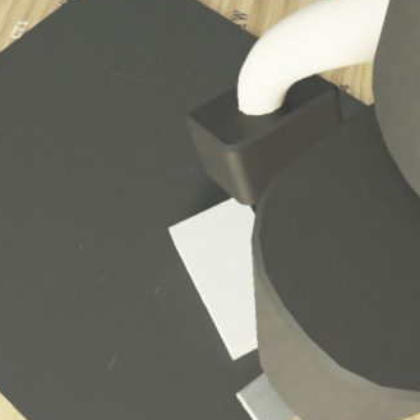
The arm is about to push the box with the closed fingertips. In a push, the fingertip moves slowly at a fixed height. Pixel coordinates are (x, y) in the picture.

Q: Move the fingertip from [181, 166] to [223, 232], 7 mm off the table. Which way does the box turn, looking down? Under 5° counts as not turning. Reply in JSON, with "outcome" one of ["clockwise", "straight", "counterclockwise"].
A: {"outcome": "straight"}
